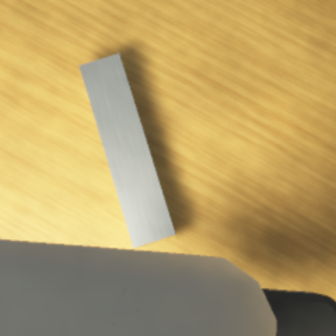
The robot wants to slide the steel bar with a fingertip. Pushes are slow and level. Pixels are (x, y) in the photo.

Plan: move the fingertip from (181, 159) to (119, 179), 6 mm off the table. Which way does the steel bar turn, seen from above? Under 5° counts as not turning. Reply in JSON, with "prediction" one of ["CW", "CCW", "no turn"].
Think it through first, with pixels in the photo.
In the photo, it goes mostly left.
The center of mass is at (127, 150).
The push's line passes below the center of mass.
Pushing left, below the center of mass, turns it clockwise.
Answer: {"prediction": "CW"}
